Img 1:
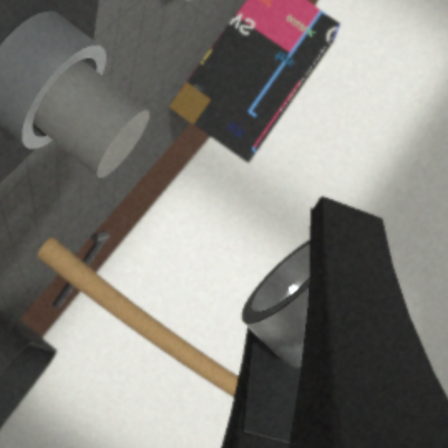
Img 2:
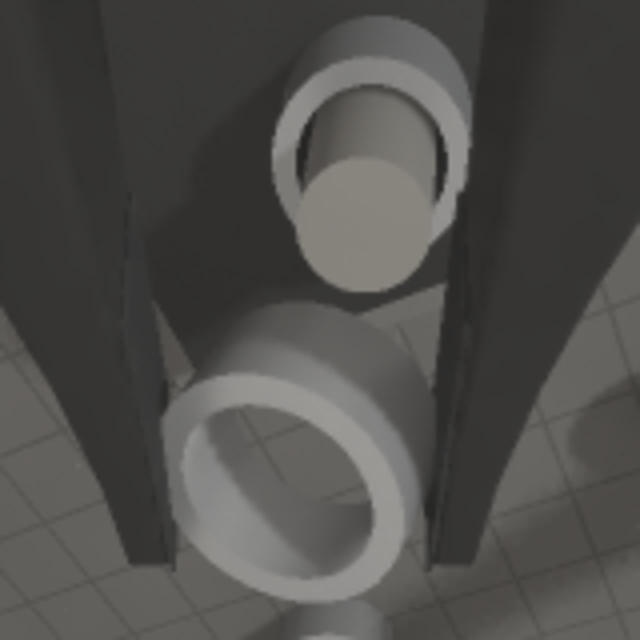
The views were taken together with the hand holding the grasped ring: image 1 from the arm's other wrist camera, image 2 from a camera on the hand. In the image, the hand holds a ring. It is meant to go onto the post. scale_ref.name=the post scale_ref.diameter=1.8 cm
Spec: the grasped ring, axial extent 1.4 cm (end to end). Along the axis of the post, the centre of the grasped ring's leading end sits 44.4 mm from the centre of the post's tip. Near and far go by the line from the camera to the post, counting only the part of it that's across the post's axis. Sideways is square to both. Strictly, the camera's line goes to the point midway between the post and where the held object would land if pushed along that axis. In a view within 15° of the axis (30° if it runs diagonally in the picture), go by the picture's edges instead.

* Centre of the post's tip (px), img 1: [123, 144]
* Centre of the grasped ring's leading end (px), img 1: [289, 274]
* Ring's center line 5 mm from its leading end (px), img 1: [305, 291]
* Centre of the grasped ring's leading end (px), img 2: [323, 422]
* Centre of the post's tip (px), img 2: [364, 228]
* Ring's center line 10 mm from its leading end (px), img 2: [290, 475]
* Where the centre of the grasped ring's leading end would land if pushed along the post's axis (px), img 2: [350, 220]
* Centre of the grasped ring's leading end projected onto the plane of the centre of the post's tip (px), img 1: [118, 152]

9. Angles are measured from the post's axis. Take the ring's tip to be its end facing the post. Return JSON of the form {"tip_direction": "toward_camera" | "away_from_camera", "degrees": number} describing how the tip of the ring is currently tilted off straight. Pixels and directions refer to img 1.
{"tip_direction": "toward_camera", "degrees": 10.7}

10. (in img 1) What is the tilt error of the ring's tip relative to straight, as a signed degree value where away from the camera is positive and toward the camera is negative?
-10.7°

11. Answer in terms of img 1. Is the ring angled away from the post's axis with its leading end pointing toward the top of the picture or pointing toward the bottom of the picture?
Up

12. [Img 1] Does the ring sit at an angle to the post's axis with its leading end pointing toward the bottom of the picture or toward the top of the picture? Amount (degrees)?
Up, 12.1°
